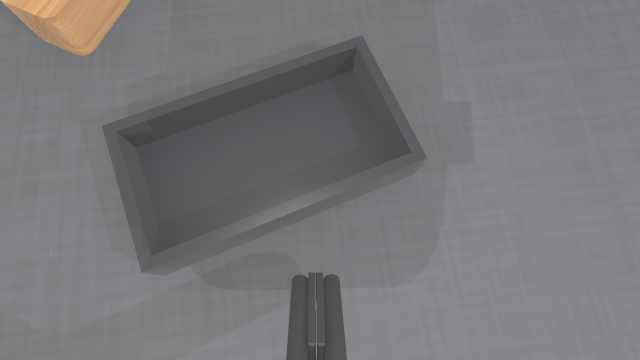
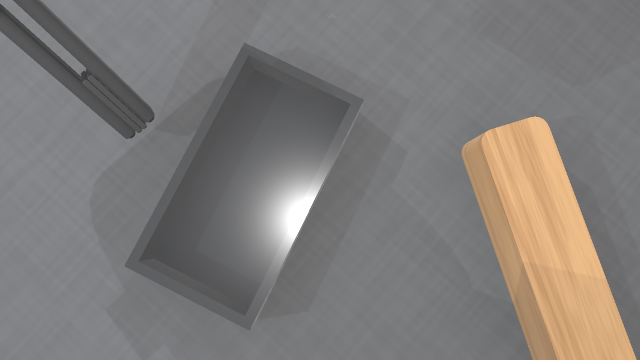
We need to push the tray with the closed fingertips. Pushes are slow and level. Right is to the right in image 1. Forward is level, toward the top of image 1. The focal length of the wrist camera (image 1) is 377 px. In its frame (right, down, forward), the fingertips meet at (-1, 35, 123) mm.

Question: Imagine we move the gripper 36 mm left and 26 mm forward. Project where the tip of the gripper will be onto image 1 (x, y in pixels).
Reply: (211, 210)

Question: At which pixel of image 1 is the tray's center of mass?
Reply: (267, 154)

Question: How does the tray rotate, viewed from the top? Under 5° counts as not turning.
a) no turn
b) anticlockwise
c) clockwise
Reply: c
